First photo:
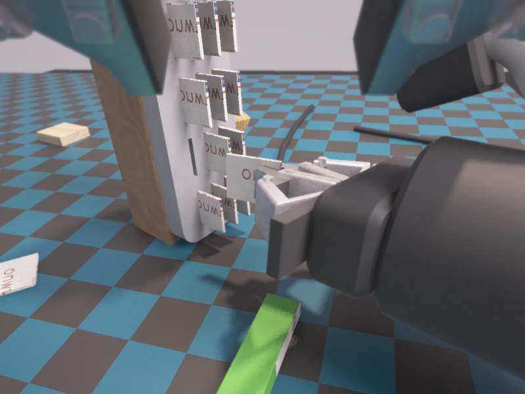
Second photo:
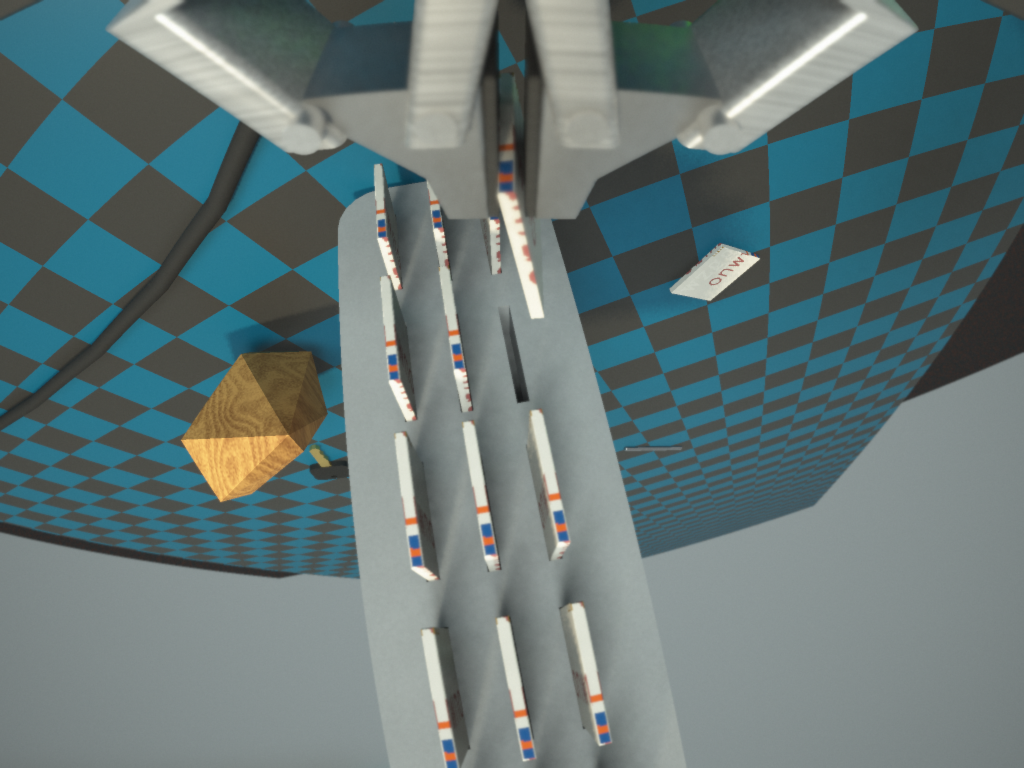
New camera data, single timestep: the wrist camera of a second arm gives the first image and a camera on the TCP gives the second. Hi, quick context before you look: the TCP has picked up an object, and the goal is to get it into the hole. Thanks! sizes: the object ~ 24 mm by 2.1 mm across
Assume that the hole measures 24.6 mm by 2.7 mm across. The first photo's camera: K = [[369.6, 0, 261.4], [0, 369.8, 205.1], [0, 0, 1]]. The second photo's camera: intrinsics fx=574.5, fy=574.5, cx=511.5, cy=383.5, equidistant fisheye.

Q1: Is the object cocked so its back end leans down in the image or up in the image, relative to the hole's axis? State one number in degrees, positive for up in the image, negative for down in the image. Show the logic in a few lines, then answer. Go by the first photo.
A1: Leading end at (227,175)
10 mm back along its center line: (242,178)
If it were straight, that would be at (241,180)
The difference has a component of 2.2 px up in the image
At about 1.92 px/mm, that's 2.2 / 1.92 = 1.1 mm
Its back end leans asin(1.1 / 10) = 6° that way, so its leading end points down in the image
Answer: +6
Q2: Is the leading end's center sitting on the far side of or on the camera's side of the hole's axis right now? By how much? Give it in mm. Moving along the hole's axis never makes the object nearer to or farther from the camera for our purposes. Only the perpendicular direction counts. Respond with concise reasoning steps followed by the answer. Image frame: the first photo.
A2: The first photo: leading end at (227,175), hole at (192,158)
The second photo: leading end at (536,258), hole at (512,351)
Let g be the gap along the axis, d the offset away from the first photo's camera, and s the offset downward in the first photo
s ≈ 3.2 mm
In the first photo it looks 19.8 mm out along the axis: 0.69 g + 0.72 d - 0.01 s = 19.8
In the second photo it looks 4.0 mm across the axis (right is positive): -0.91 d + 0.4 s = 4.0
Solving: g = 31.9 mm, d = -3.0 mm
Answer: Camera's side, 3.0 mm
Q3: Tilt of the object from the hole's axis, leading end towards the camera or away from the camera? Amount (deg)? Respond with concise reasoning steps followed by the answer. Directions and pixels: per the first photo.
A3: Leading end at (227,175)
10 mm back along its center line: (242,178)
If it were straight, that would be at (241,180)
The difference has a component of 1.4 px away from the camera
At about 1.18 px/mm, that's 1.4 / 1.18 = 1.2 mm
Its back end leans asin(1.2 / 10) = 7° that way, so its leading end points towards the camera
Answer: Towards, 7°
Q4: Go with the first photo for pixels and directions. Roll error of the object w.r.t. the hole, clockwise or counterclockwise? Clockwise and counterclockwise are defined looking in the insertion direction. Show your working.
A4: Across its leading end, its midline runs from (226,153) to (227,196)
Matched to the hole, that would run from (224,154) to (229,195)
So it's rolled about 10° clockwise
Answer: Clockwise
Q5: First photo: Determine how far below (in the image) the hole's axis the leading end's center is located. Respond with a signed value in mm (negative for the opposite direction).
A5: +3.2
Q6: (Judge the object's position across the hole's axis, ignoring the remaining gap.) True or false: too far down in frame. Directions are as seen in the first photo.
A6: True
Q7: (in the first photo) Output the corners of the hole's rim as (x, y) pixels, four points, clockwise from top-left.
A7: (188,139), (191,137), (197,176), (194,177)
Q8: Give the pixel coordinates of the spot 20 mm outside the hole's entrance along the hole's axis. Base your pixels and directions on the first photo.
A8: (217,166)
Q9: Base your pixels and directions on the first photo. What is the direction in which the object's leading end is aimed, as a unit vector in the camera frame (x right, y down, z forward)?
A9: [-0.87, -0.19, 0.46]
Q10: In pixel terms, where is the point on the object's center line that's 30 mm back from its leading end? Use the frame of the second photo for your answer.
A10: (508,136)
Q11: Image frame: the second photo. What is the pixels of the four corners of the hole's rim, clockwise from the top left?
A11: (497,306), (509,305), (529,401), (517,403)
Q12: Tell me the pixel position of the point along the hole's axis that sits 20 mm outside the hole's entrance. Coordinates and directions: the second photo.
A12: (513,302)
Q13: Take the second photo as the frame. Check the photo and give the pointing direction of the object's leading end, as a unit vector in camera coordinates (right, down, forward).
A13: [0.16, 0.36, 0.92]
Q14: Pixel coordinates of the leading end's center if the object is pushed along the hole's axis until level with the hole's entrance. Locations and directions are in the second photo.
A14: (530,345)
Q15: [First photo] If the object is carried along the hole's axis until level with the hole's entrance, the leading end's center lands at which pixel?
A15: (187,162)
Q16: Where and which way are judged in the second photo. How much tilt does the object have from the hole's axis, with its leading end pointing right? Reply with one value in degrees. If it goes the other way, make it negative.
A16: +9
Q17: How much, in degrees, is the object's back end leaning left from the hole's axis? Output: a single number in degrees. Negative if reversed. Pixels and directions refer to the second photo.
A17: +9
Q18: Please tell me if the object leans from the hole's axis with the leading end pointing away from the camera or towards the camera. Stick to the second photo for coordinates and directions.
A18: Away
